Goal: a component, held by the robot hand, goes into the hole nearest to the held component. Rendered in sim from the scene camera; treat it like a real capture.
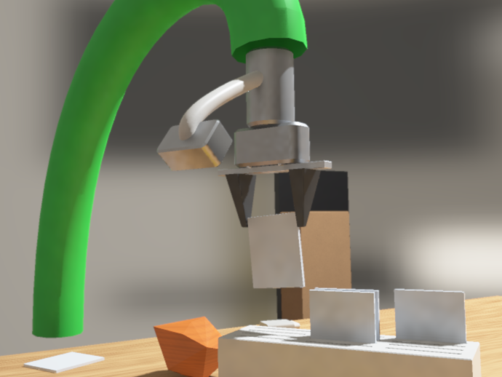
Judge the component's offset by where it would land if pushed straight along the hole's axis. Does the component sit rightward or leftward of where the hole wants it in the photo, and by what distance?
Leftward, 2.1 mm
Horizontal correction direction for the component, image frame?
right
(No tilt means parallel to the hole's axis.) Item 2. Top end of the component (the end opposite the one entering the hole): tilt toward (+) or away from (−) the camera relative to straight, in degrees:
-2°
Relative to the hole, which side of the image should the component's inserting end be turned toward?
Left
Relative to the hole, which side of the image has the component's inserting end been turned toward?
Right
